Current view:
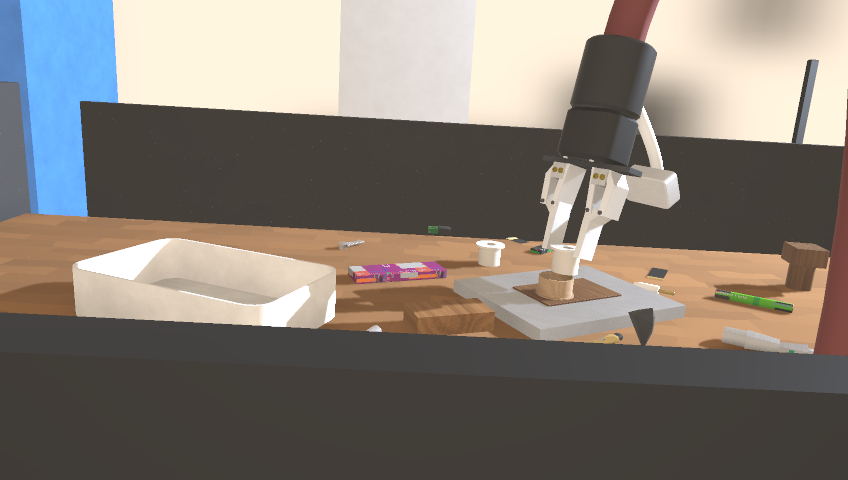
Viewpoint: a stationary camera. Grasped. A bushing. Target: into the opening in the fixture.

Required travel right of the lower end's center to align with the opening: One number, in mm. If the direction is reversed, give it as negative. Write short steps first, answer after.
Lower end at (564, 272), opening at (556, 276)
Gap along the axis ≈ 2.8 mm
Pushed straight in, it lands at (563, 274)
Its miss has a component of 7.0 px right
Scale that way ≈ 0.97 px/mm
Offset = 7.0 / 0.97 = 7.2 mm
Answer: -7.2

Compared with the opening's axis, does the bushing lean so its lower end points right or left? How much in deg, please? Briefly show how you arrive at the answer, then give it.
Lower end at (564, 272)
20 mm back along its center line: (566, 253)
If it were straight, that would be at (566, 253)
The difference has a component of 0.8 px right
At about 0.97 px/mm, that's 0.8 / 0.97 = 0.8 mm
Its tail end leans asin(0.8 / 20) = 2° that way, so its lower end points left
Answer: 2° left
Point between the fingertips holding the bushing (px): (566, 254)
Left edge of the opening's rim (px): (542, 274)
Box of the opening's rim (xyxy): [542, 272, 570, 280]
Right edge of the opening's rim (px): (570, 277)
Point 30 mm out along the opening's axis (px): (559, 248)
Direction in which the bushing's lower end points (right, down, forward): [-0.11, 0.98, 0.18]
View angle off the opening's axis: 74°
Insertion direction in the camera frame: [-0.06, 0.97, 0.24]
